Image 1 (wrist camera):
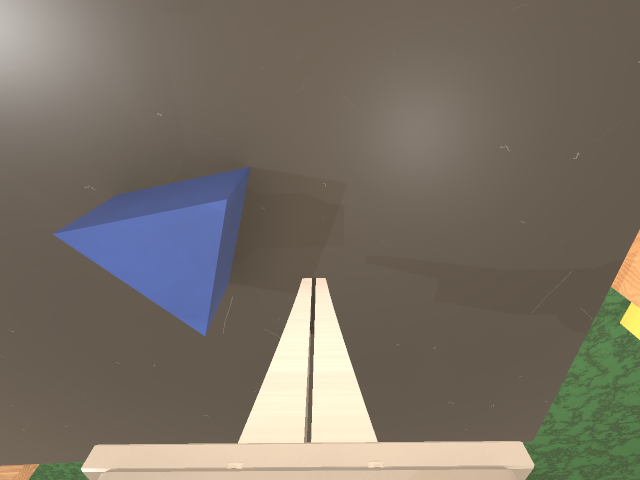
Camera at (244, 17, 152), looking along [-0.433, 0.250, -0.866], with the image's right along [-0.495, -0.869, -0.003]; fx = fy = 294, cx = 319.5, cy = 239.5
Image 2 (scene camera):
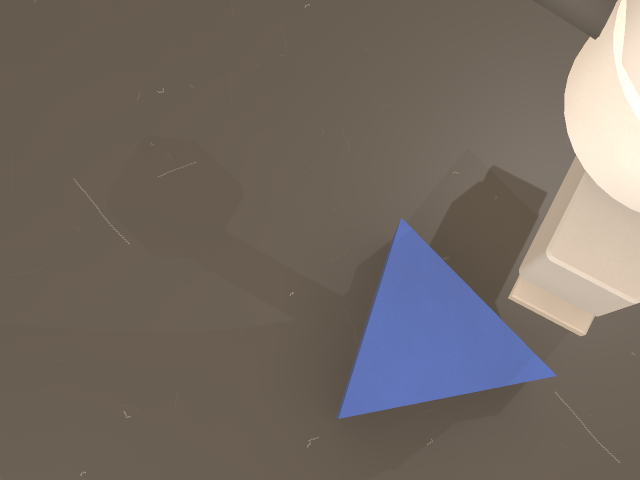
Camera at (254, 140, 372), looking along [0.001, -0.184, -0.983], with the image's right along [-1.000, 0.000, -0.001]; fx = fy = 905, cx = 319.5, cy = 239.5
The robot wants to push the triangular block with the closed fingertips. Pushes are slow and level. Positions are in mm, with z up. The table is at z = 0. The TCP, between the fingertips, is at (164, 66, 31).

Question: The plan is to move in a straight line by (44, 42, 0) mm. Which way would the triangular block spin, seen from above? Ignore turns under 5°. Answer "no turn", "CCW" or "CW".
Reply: no turn

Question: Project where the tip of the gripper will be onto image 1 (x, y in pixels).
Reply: (193, 251)

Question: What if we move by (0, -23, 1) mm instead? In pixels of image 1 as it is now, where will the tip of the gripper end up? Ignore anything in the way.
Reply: (354, 264)
